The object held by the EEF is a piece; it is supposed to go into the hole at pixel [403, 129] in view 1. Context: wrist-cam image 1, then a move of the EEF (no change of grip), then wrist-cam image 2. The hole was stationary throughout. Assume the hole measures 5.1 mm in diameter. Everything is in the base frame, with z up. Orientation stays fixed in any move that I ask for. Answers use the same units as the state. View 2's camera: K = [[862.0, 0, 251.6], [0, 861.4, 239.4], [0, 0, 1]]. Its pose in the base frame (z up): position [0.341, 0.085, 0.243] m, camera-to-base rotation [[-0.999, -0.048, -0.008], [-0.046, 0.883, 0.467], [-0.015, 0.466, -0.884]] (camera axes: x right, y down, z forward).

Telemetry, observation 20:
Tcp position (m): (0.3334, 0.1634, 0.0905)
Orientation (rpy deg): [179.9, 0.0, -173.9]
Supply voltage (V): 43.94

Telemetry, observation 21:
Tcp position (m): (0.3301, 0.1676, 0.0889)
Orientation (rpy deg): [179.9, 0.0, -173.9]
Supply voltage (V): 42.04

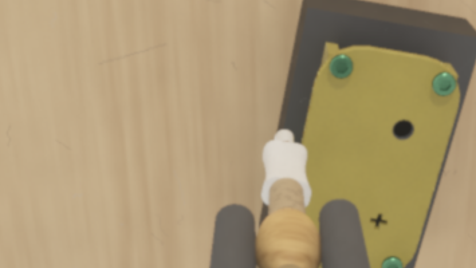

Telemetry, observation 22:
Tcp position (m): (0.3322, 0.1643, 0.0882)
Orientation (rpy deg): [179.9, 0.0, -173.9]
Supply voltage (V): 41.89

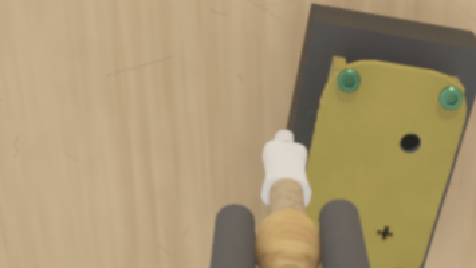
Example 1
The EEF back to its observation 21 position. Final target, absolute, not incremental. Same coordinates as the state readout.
(0.3301, 0.1676, 0.0889)
